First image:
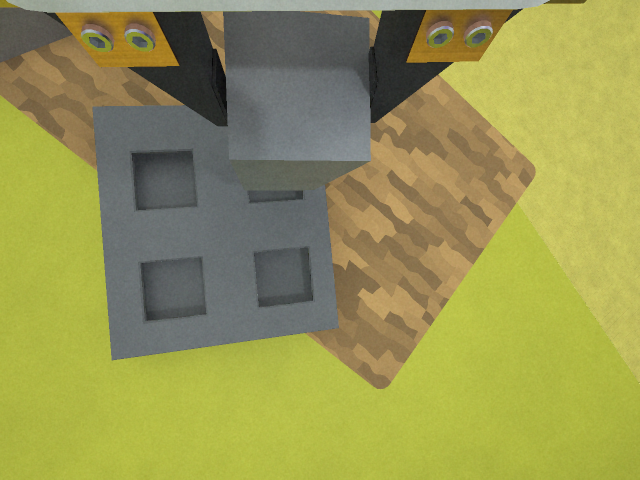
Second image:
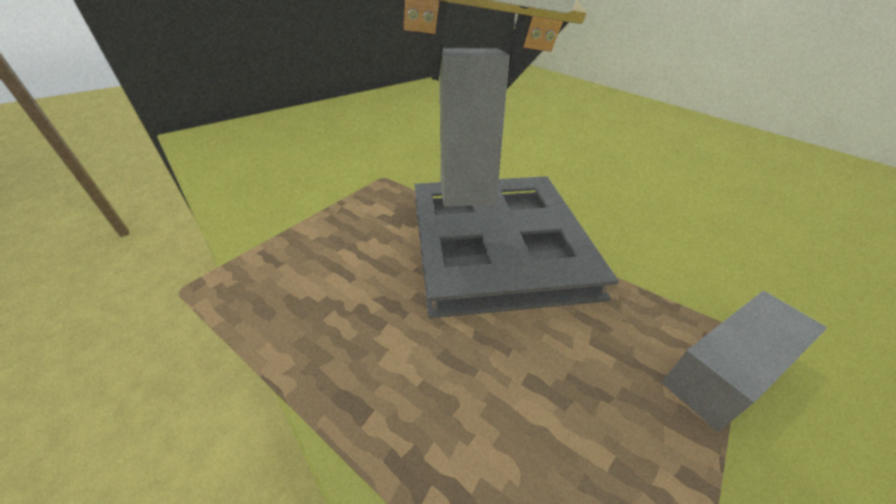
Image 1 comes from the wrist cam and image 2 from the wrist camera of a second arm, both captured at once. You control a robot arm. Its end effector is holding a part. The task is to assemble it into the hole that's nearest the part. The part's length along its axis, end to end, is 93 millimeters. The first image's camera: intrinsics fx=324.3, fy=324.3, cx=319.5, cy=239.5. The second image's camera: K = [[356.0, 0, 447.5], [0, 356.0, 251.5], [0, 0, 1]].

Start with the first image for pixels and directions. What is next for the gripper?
Swing the part's rear end 6° up in the image, pivoting on its tip. Twist it 3° counterclockwise, as seen from its rear end. Move the part 2.9 mm up in the image. Then guide it straight in.
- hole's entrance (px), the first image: (274, 173)
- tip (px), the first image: (278, 155)
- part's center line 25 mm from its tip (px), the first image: (282, 145)
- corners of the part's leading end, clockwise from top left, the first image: (241, 118), (312, 121), (313, 190), (244, 190)
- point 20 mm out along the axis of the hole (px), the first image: (275, 166)
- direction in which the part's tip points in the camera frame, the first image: [-0.19, -0.07, 0.98]
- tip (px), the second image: (467, 193)
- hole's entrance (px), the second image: (464, 249)
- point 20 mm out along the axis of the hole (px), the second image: (465, 230)
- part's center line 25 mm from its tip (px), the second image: (468, 161)
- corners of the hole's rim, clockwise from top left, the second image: (439, 236), (482, 233), (491, 262), (445, 266)
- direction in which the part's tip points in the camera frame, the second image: [0.00, 0.82, 0.57]
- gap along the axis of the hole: 52.3 mm
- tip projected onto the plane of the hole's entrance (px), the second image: (464, 247)
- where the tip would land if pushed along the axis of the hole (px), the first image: (274, 178)
